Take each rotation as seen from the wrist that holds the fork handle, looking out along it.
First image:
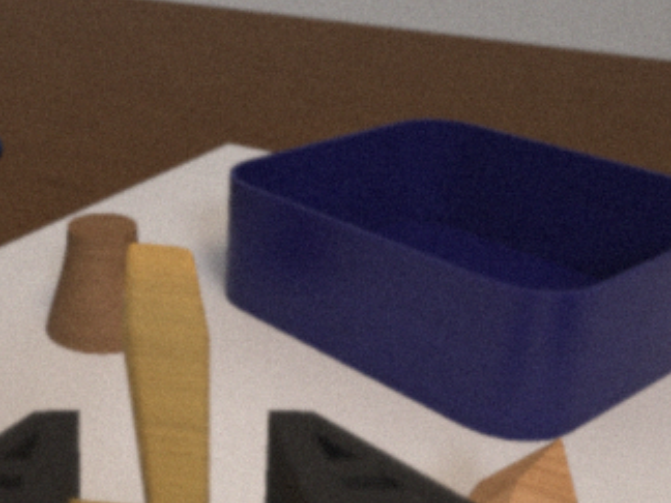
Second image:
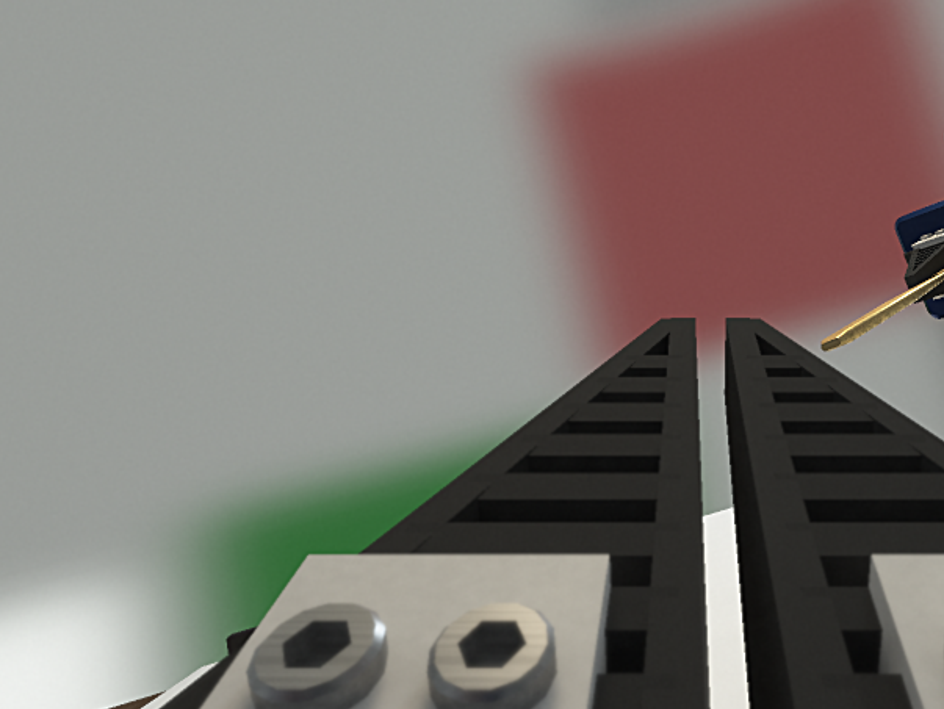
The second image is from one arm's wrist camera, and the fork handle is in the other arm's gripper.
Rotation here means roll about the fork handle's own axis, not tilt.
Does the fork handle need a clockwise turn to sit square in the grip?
No

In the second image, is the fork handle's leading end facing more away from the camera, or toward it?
Toward
